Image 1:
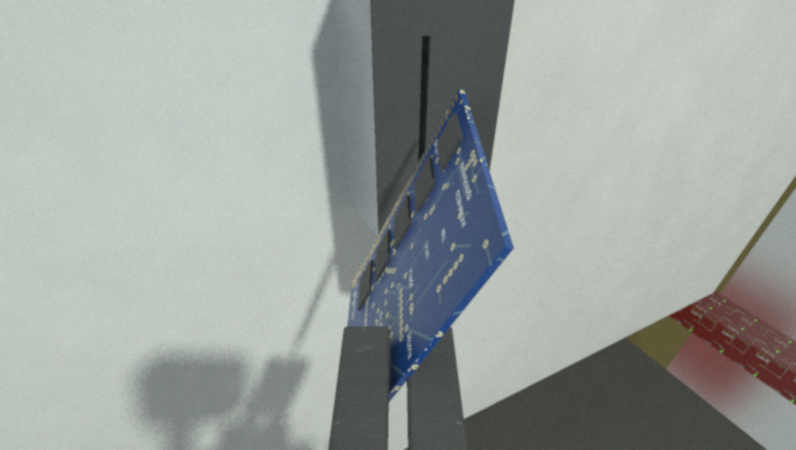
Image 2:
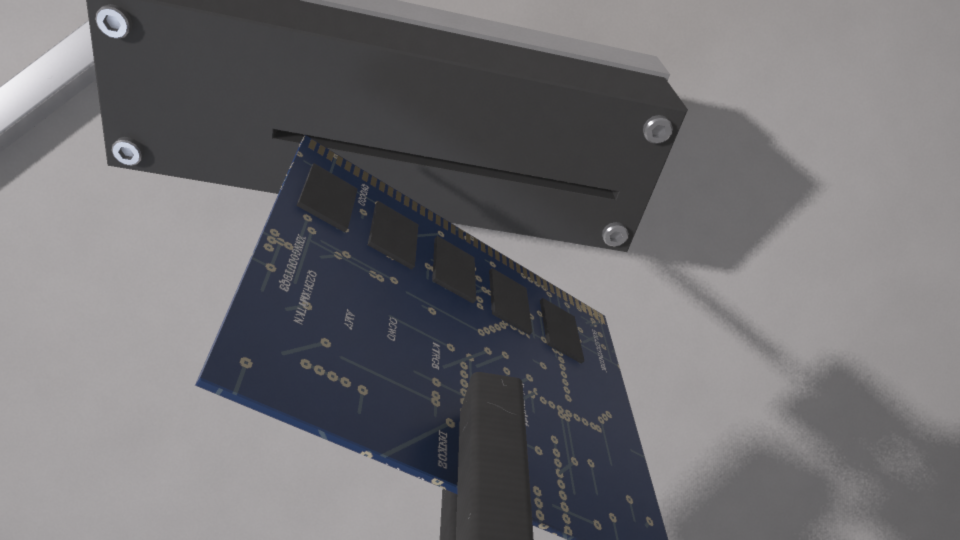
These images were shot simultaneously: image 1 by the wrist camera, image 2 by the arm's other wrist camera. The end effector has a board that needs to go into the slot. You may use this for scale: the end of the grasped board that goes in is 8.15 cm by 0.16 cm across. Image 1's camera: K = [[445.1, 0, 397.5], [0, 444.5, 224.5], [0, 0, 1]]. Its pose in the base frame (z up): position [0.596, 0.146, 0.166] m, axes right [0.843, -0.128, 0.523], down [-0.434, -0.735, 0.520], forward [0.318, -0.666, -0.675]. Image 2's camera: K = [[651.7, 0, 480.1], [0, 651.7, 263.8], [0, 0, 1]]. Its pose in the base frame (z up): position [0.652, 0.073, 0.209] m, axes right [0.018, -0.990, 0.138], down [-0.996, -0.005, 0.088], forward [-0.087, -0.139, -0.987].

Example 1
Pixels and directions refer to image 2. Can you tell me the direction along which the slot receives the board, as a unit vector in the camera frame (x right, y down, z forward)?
[-0.03, -0.59, 0.81]

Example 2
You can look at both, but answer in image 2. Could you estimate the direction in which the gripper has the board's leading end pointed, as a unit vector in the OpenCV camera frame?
[-0.03, -0.59, 0.81]

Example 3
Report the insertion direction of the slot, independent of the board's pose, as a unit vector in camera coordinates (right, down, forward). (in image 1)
[0.00, -0.61, 0.79]

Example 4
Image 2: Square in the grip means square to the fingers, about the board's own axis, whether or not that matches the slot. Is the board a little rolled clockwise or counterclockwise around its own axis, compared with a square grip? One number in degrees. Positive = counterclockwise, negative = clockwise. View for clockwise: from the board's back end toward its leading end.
-24

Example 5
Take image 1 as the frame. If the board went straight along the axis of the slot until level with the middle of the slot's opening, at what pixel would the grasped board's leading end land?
(399, 174)

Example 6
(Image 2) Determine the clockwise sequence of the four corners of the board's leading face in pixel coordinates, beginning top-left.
(313, 139), (599, 311), (594, 315), (309, 145)

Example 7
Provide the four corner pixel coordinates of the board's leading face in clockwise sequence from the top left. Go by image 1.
(455, 94), (460, 96), (357, 280), (353, 279)

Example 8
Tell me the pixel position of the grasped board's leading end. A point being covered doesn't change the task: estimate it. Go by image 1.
(399, 201)

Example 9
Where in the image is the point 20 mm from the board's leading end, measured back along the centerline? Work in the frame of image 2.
(470, 293)

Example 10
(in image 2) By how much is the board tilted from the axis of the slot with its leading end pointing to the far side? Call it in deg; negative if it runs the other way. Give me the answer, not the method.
0

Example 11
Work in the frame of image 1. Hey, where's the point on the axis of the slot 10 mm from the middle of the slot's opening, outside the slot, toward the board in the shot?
(422, 176)

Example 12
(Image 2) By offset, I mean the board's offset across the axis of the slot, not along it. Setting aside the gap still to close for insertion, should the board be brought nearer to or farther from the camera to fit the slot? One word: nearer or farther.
nearer

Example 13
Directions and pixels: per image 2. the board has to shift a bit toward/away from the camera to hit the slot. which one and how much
toward, 8.7 mm

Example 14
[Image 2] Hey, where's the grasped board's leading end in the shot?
(468, 236)

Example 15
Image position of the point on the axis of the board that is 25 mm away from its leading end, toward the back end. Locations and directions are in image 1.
(399, 252)

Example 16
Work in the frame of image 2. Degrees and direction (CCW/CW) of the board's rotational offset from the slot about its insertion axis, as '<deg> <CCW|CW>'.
24 CW

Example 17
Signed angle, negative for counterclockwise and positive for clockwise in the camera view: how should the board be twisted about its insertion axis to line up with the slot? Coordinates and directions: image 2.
-24°

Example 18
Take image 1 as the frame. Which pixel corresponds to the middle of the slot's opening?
(421, 161)

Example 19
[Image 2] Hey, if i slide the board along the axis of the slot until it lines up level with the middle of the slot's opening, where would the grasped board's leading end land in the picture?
(467, 197)

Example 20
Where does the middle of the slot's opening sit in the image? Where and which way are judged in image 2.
(452, 166)
